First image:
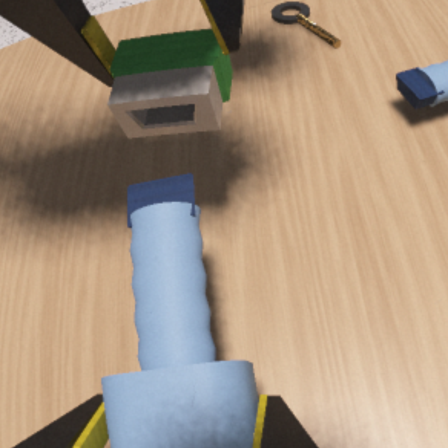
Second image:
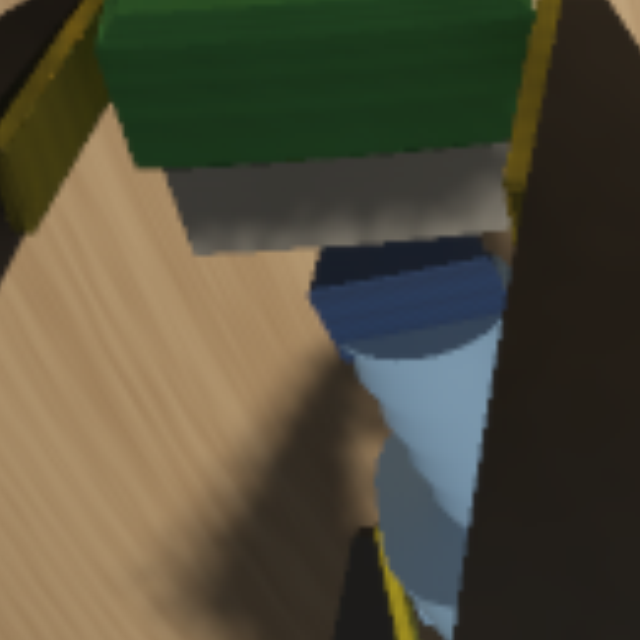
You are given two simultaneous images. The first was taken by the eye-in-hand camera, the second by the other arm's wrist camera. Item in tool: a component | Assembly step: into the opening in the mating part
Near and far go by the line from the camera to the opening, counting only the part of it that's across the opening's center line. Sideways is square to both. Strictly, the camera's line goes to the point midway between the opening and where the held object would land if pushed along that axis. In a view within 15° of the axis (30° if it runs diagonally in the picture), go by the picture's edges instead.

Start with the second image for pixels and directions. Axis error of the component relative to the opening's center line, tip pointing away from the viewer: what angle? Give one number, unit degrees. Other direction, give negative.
-0.9

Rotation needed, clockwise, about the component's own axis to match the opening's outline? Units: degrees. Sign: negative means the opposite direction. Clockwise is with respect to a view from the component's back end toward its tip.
-0.6

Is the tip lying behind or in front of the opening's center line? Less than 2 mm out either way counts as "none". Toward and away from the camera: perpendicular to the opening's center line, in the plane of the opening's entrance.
Behind

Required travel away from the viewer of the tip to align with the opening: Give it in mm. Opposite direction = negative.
-6

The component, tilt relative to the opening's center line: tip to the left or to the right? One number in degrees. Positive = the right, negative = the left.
-7.7
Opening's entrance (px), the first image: (164, 117)
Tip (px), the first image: (163, 184)
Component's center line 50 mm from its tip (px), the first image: (180, 384)
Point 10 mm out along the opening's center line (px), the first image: (159, 149)
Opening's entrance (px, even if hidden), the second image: (363, 170)
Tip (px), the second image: (394, 246)
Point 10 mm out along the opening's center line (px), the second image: (383, 251)
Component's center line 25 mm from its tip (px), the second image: (466, 391)
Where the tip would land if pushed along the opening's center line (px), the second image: (362, 116)
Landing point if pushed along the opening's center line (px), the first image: (171, 130)

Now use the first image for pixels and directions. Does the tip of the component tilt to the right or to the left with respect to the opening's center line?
Left
